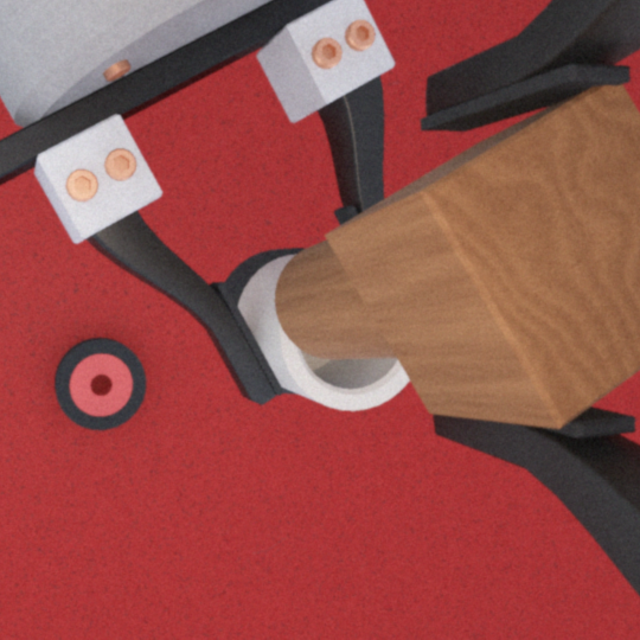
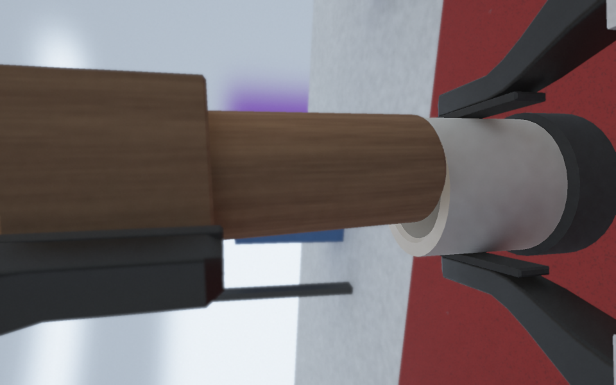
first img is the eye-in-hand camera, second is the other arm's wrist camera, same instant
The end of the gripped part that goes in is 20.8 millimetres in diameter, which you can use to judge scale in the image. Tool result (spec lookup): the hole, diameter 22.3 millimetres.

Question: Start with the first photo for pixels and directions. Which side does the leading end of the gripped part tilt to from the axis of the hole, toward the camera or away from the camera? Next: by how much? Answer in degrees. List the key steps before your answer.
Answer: Leading end at (326, 302)
50 mm back along its center line: (500, 263)
If it were straight, that would be at (518, 321)
The difference has a component of 22.9 px toward the camera
At about 7.67 px/mm, that's 22.9 / 7.67 = 3.0 mm
Its back end leans asin(3.0 / 50) = 3° that way, so its leading end points away from the camera
So: Away, 3°
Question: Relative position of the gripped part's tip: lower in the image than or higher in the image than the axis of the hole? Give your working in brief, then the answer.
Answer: Leading end at (326, 302), hole at (355, 330)
Gap along the axis ≈ 3.1 mm
Pushed straight in, it lands at (318, 301)
Its miss has a component of 24.2 px up in the image
Scale that way ≈ 5.35 px/mm
Offset = 24.2 / 5.35 = 4.5 mm
So: Higher
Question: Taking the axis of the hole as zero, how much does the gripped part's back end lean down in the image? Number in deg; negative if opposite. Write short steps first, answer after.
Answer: Leading end at (326, 302)
50 mm back along its center line: (500, 263)
If it were straight, that would be at (518, 321)
The difference has a component of 54.3 px up in the image
At about 8.8 px/mm, that's 54.3 / 8.8 = 6.2 mm
Its back end leans asin(6.2 / 50) = 7° that way, so its leading end points down in the image
So: -7
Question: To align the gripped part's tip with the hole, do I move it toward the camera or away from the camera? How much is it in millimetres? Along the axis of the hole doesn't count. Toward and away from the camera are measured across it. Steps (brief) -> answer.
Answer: The first photo: leading end at (326, 302), hole at (355, 330)
The second photo: leading end at (416, 168), hole at (410, 187)
Let g be the gap along the axis, d the offset away from the first photo's camera, and s the offset downward in the first photo
s ≈ -4.5 mm
In the first photo it looks -5.8 mm out along the axis: 0.47 g + 0.88 d + 0.03 s = -5.8
In the second photo it looks -1.2 mm out along the axis: 0.89 g + 0.28 d + 0.37 s = -1.2
Solving: g = 3.1 mm, d = -8.1 mm
So: Away, 8.1 mm
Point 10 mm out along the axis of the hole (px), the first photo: (382, 335)
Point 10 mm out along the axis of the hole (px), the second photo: (367, 188)
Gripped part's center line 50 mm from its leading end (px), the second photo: (138, 179)
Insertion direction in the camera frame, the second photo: [0.98, -0.03, 0.22]
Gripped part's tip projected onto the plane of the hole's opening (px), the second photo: (430, 168)
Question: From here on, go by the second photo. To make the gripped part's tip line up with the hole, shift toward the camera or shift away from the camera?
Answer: Away
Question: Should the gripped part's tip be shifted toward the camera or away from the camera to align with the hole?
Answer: Away
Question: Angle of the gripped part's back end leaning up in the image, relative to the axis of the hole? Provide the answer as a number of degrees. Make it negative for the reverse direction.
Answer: -1
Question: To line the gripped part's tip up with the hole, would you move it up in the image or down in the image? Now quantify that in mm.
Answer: Down, 3.8 mm
